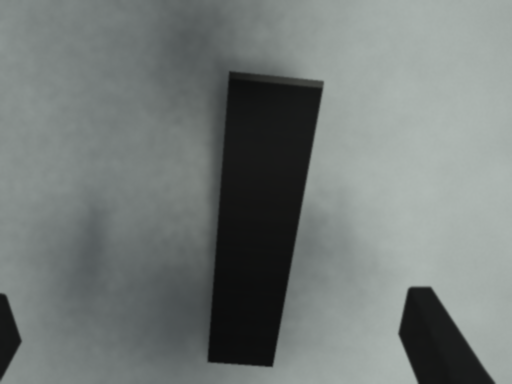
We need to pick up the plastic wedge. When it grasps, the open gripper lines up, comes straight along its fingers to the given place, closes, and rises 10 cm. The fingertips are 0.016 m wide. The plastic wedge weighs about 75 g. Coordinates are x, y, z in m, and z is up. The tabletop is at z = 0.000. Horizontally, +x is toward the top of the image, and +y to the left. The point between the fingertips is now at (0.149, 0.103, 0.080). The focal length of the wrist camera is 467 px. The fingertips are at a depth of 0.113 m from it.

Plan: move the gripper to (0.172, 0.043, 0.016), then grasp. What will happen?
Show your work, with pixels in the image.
Open fingertips: (253, 184) and (502, 181)
Their height above the table: 0.016 m
Way in: a finger hits the plastic wedge at (255, 188).
Answer: A finger hits the plastic wedge on the way in.

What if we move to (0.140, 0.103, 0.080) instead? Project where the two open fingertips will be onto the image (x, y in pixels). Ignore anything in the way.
(17, 355) and (400, 347)

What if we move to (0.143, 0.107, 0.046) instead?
(54, 292) and (352, 288)

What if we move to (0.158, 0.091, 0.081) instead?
(59, 284) and (452, 278)

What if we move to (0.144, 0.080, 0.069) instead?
(122, 318) and (468, 311)

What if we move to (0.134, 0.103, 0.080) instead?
(19, 378) and (399, 370)
